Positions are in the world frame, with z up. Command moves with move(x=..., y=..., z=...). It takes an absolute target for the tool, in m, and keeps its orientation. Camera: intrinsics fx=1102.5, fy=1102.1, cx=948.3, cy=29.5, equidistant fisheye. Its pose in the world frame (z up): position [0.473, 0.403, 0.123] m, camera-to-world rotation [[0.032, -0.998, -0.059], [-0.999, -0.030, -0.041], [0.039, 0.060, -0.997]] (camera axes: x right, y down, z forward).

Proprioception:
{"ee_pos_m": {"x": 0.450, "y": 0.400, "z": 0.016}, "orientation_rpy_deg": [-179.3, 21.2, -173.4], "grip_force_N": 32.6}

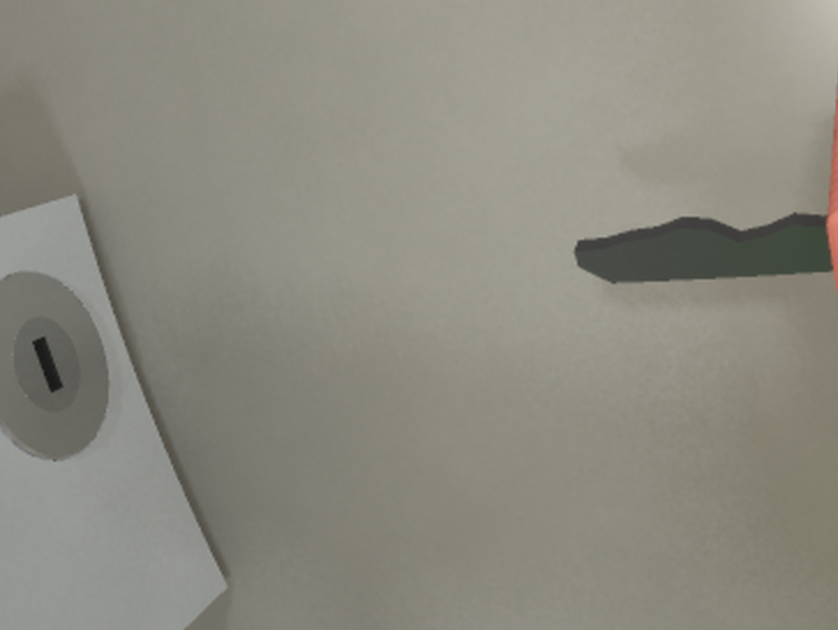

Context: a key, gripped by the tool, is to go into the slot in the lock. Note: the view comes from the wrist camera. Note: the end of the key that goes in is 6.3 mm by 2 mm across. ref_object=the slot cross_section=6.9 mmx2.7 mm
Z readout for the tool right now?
0.016 m
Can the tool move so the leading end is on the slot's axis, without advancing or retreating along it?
move(x=0.451, y=0.400, z=0.016)
